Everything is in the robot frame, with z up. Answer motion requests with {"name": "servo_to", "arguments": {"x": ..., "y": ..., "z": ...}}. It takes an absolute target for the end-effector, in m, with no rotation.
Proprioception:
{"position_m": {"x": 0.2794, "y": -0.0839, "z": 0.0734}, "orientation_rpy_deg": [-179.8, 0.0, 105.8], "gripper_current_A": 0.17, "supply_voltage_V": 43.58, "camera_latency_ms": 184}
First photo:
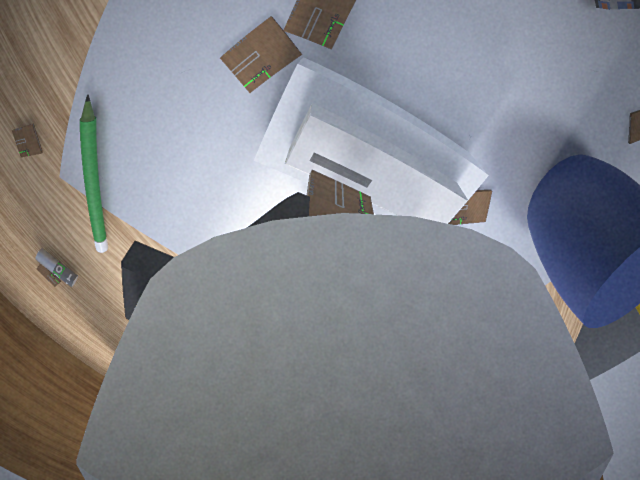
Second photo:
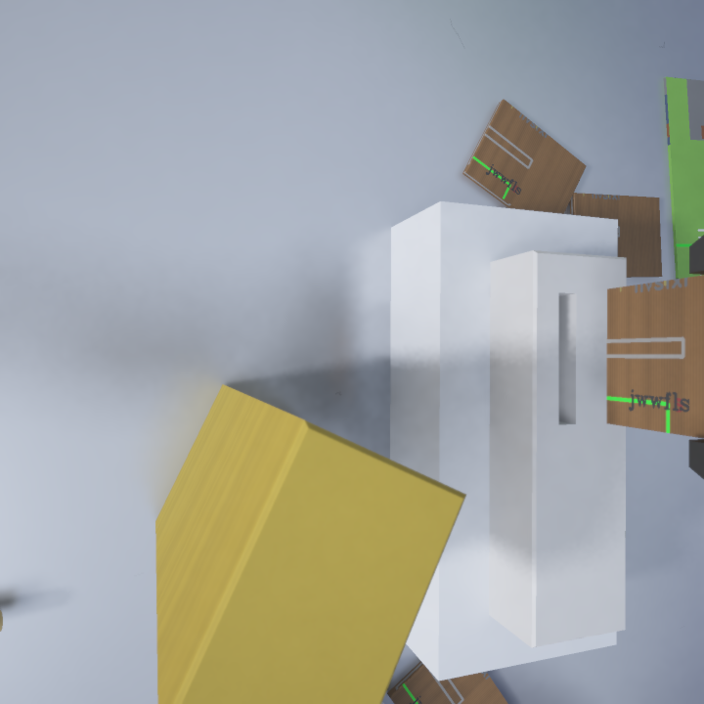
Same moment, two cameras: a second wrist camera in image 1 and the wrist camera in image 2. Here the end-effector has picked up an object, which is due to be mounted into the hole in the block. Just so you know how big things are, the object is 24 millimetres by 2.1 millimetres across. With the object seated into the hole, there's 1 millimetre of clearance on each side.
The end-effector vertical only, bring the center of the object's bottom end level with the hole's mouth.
{"name": "servo_to", "arguments": {"x": 0.2794, "y": -0.0839, "z": 0.0618}}
